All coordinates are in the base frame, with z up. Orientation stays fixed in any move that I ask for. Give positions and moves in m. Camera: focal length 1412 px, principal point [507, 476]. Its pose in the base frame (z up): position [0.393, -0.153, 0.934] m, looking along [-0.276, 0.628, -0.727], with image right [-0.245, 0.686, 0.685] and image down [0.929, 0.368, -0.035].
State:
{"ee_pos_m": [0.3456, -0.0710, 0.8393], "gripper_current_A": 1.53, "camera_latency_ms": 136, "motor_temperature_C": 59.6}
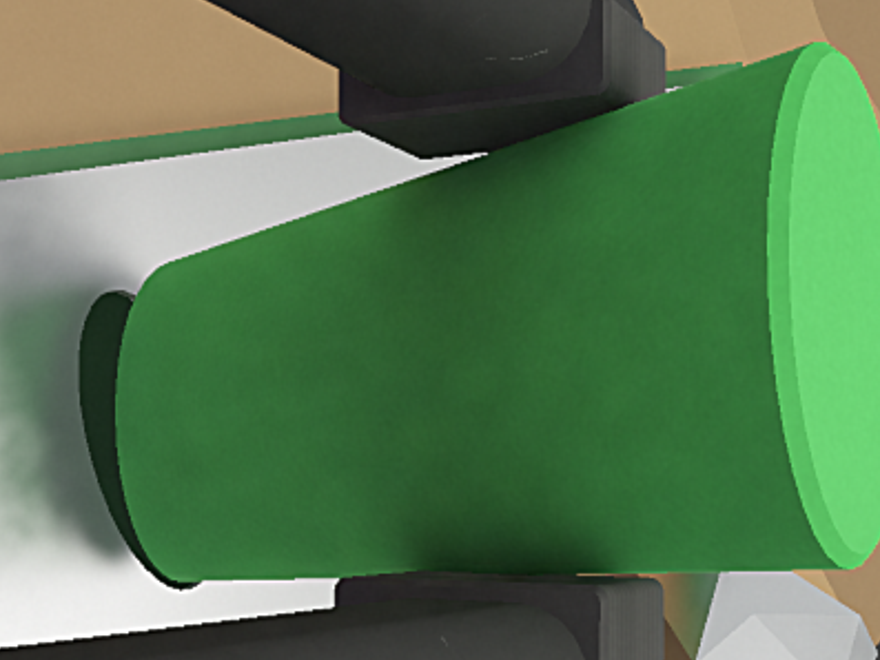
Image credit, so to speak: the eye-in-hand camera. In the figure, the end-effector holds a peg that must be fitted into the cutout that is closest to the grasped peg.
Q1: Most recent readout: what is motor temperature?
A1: 59.6 C
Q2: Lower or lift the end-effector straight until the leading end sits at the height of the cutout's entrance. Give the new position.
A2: [0.3456, -0.0710, 0.8295]
